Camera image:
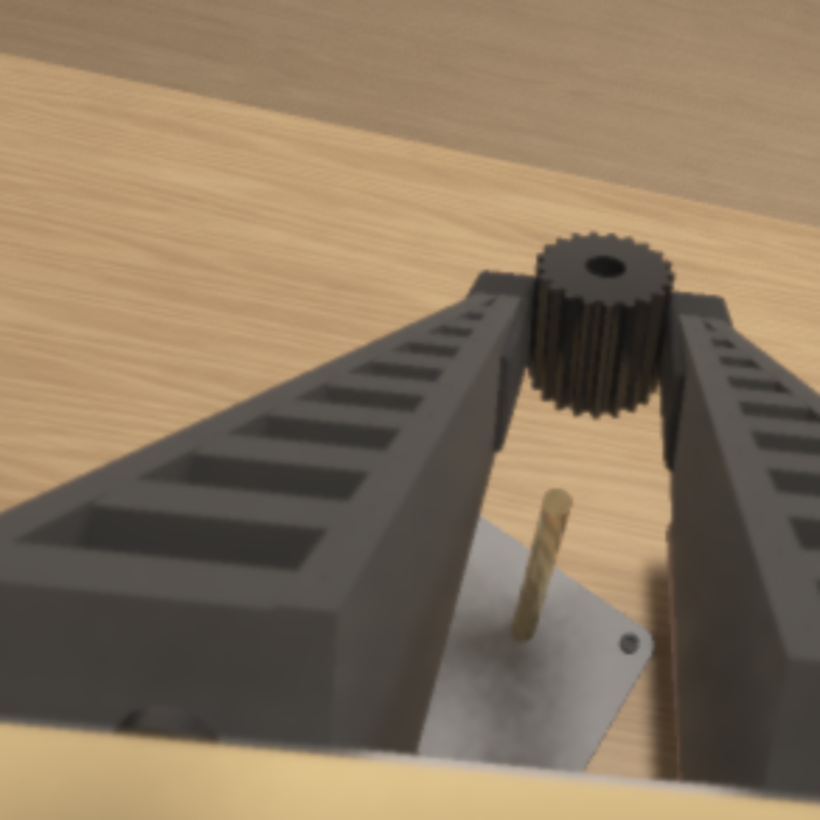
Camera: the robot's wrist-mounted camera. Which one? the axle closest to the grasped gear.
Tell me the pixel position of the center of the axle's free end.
(557, 501)
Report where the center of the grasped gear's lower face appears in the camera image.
(593, 375)
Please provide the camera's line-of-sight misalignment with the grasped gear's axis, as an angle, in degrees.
52
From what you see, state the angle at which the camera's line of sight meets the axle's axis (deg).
31
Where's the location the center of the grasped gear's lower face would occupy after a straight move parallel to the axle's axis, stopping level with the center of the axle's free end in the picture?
(555, 513)
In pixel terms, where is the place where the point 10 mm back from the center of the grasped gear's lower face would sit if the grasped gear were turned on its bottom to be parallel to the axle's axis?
(605, 333)
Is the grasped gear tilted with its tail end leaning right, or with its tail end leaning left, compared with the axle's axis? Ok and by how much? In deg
7° left
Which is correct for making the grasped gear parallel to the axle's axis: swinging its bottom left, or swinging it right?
Left
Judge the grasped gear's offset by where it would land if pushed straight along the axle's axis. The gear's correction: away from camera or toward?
Away from the camera.
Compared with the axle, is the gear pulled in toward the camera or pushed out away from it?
Pulled in
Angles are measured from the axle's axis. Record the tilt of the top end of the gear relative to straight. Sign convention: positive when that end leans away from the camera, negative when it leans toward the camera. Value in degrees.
12°
